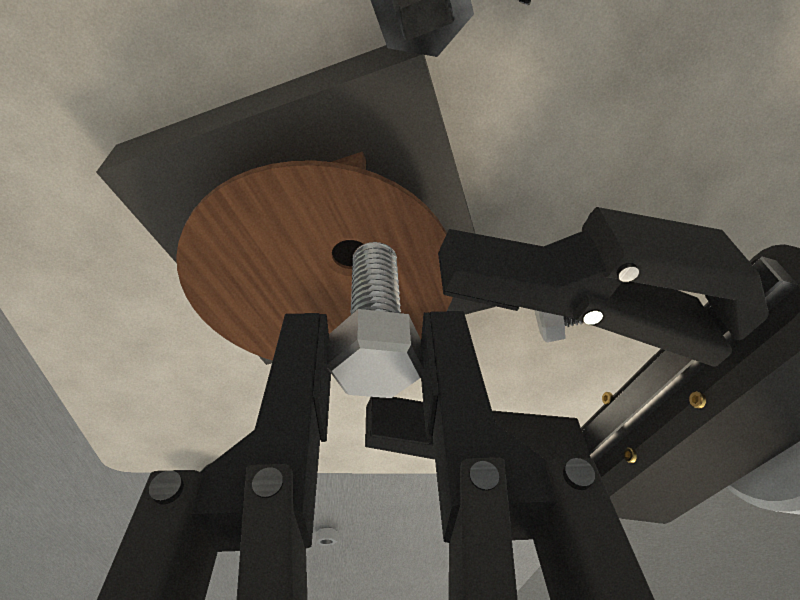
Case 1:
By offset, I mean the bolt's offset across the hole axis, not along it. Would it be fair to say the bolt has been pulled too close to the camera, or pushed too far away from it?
pulled
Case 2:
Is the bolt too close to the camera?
Yes.
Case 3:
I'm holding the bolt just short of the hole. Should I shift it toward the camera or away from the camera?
I should shift it away from the camera.
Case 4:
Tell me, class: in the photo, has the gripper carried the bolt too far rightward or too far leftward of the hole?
It has carried it too far rightward.
